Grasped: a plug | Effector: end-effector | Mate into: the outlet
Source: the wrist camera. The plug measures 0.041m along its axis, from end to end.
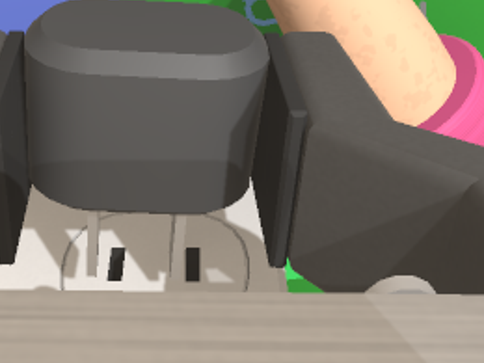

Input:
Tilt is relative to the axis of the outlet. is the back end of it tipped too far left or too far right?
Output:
right
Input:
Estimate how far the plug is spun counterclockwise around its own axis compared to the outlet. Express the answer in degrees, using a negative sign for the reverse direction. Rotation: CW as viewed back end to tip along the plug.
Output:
4
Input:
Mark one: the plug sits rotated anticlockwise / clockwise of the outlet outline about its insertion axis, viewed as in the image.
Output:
anticlockwise
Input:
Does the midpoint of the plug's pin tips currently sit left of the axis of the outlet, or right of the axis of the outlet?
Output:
Left
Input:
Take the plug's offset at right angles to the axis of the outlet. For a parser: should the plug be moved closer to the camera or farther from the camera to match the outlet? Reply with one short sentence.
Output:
It should be moved farther from the camera.
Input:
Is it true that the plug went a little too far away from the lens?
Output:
No
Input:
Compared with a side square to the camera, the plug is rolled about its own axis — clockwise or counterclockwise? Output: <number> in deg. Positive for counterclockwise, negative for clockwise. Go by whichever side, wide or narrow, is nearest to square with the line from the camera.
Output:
2
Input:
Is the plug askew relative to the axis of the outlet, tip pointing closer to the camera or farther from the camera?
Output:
Closer
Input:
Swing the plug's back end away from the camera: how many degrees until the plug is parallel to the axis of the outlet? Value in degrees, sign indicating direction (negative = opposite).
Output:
-5
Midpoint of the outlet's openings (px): (154, 264)
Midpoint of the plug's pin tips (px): (133, 265)
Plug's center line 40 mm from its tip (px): (147, 33)
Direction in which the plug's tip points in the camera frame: [-0.05, 0.86, 0.51]
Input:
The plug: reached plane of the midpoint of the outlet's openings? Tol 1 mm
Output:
No
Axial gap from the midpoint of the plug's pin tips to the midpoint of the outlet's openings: 6 mm
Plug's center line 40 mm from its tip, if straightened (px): (107, 48)
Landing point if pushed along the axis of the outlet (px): (136, 289)
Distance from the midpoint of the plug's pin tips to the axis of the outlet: 6 mm
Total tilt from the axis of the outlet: 9°
